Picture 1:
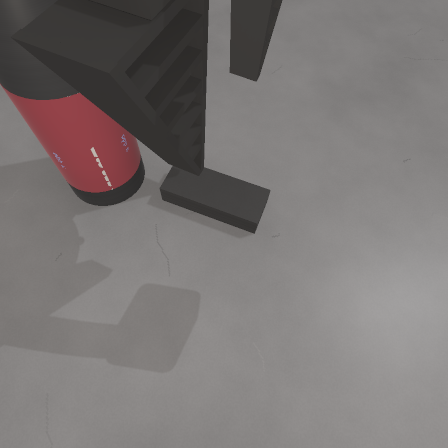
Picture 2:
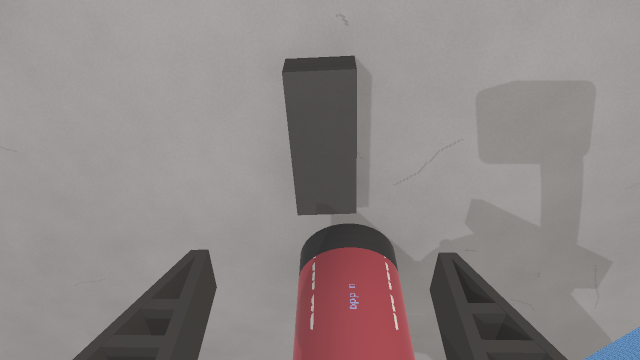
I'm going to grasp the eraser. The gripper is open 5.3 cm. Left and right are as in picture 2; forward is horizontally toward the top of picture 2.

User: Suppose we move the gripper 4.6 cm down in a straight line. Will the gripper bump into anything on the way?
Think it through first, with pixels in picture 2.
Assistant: Path of the gripper's tip: (323, 270) to (324, 165)
Height above the table: 6.9 cm to 2.3 cm
Nothing is in the way.
Answer: No
